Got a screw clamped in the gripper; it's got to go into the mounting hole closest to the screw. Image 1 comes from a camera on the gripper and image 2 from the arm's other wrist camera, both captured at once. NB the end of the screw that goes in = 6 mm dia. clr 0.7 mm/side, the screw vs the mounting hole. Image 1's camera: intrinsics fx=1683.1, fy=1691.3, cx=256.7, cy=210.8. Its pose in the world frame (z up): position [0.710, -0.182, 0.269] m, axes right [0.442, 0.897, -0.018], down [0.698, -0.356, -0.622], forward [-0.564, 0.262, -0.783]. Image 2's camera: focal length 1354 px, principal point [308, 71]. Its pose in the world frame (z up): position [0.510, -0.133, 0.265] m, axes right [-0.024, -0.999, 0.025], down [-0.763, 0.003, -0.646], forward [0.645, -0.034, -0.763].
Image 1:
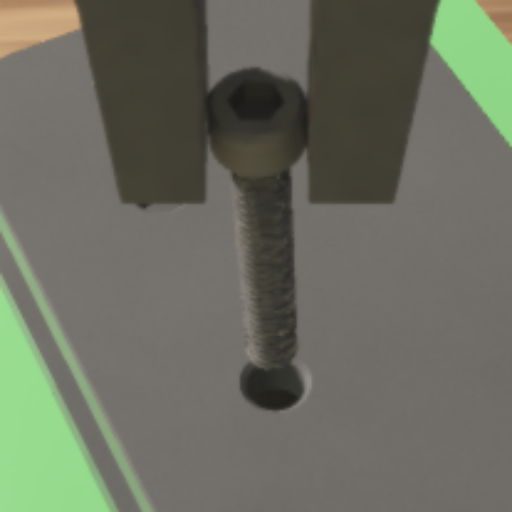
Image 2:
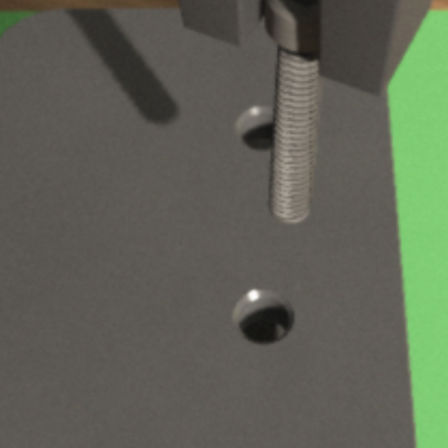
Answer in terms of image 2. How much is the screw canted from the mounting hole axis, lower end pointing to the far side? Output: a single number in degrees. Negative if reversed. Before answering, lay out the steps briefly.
Lower end at [289, 206]
30 mm back along its center line: [301, 61]
If it were straight, that would be at [292, 64]
The difference has a component of 2.8 px to the far side
At about 6.32 px/mm, that's 2.8 / 6.32 = 0.4 mm
Its top leans asin(0.4 / 30) = 1° that way, so its lower end points to the near side
Final answer: -1

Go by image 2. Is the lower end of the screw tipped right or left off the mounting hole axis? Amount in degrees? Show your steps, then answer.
Lower end at [289, 206]
30 mm back along its center line: [301, 61]
If it were straight, that would be at [292, 64]
The difference has a component of 8.3 px right
At about 8.33 px/mm, that's 8.3 / 8.33 = 1.0 mm
Its top leans asin(1.0 / 30) = 2° that way, so its lower end points left
Final answer: left, 2 degrees

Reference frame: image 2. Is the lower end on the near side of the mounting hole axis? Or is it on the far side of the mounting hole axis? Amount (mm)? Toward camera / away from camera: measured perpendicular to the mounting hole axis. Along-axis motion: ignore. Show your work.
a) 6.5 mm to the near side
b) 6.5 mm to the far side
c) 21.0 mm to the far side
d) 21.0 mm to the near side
Image 2: lower end at [289, 206], mounting hole at [263, 316]
Image 1: lower end at [271, 348], mounting hole at [275, 381]
Let g be the gap along the axis, d the offset away from image 2's camera, and s the offset to the right in image 2
s ≈ 3.4 mm
In image 2 it looks 14.8 mm out along the axis: 0.5 g + 0.87 d - 0.01 s = 14.8
In image 1 it looks 3.7 mm out along the axis: 0.54 g - 0.76 d - 0.35 s = 3.7
Solving: g = 18.3 mm, d = 6.5 mm
Final answer: b

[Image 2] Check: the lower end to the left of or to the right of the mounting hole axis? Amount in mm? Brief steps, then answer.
Lower end at [289, 206], mounting hole at [263, 316]
Gap along the axis ≈ 18.4 mm
Pushed straight in, it lands at [287, 277]
Its miss has a component of 23.4 px right
Scale that way ≈ 6.87 px/mm
Offset = 23.4 / 6.87 = 3.4 mm
Final answer: right, 3.4 mm
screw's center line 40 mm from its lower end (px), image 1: [256, 116]
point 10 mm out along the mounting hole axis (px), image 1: [274, 335]
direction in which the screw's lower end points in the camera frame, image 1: [0.04, 0.60, 0.80]
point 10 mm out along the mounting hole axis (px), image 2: [263, 280]
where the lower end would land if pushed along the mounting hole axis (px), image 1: [273, 434]
